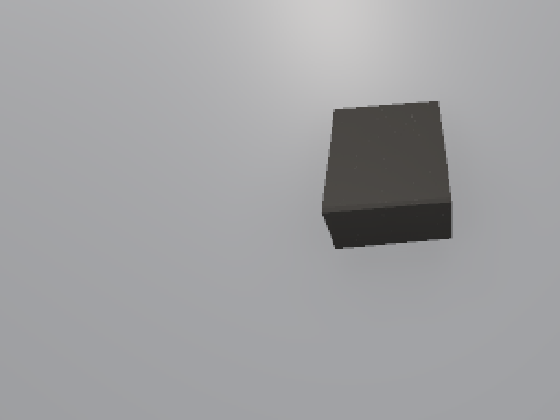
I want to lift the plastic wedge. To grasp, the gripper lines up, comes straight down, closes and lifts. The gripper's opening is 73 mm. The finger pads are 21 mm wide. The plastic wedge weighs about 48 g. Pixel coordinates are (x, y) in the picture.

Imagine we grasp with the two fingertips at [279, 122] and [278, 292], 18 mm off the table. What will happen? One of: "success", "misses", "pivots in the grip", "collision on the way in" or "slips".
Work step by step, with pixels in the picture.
Way in: clear.
Between the pads: nothing. They close 8 mm to the side of it.
Answer: misses
